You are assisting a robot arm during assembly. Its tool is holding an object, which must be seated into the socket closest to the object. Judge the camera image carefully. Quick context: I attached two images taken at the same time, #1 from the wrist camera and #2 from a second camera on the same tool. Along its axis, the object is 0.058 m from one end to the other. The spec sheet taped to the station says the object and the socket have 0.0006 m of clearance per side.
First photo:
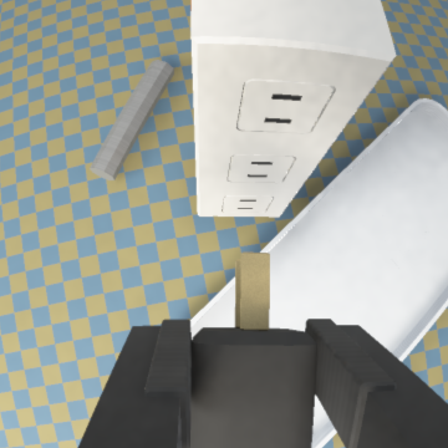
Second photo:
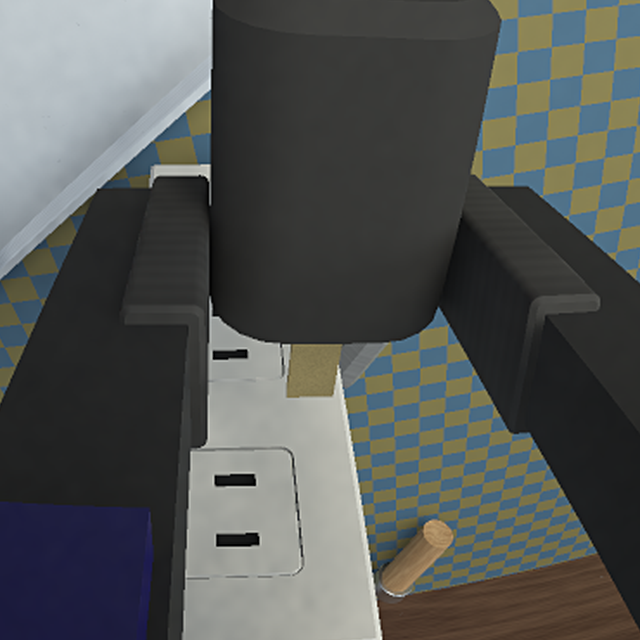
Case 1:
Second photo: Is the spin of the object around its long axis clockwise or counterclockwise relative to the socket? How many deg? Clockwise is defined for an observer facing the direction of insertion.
clockwise, 1 deg
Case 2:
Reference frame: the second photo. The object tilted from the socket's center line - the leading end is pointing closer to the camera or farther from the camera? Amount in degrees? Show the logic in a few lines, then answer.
If it were straight, the object would be seen about 42° from end-on
It's seen about 44° from end-on
Its tail end leans 44 - 42 = 2° farther from the camera, so its leading end points closer to the camera
=> closer, 2 deg
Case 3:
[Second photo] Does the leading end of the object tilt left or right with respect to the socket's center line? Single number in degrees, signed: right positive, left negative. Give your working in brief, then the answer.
Leading end at [305, 361]
50 mm back along its center line: [343, 26]
If it were straight, that would be at [335, 31]
The difference has a component of 8.5 px right
At about 9.56 px/mm, that's 8.5 / 9.56 = 0.9 mm
Its tail end leans asin(0.9 / 50) = 1° that way, so its leading end points left
=> -1
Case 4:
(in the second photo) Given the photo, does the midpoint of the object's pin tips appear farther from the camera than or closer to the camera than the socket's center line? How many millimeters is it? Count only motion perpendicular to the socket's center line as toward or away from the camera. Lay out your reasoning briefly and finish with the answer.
The second photo: leading end at [305, 361], socket at [236, 509]
The first photo: leading end at [251, 256], socket at [282, 109]
Let g be the gap along the axis, d the offset away from the second photo's camera, and s the offset to the right in the second photo
s ≈ 9.2 mm
In the second photo it looks 21.1 mm out along the axis: 0.51 g + 0.86 d - 0.05 s = 21.1
In the first photo it looks 33.5 mm out along the axis: 0.87 g + 0.47 d - 0.17 s = 33.5
Solving: g = 39.4 mm, d = 1.7 mm
=> farther, 1.7 mm
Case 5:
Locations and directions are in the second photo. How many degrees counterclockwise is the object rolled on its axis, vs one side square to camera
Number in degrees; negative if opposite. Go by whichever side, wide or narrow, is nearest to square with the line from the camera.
+10
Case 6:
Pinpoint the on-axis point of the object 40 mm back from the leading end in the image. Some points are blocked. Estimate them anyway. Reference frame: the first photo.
[247, 424]
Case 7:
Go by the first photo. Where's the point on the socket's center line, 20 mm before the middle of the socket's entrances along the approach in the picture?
[287, 179]
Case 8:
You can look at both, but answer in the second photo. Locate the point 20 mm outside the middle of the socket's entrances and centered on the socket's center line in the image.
[237, 446]
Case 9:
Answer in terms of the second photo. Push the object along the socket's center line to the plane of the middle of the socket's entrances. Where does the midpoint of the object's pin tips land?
[288, 504]
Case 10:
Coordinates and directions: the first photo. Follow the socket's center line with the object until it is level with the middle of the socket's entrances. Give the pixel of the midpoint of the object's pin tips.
[246, 109]
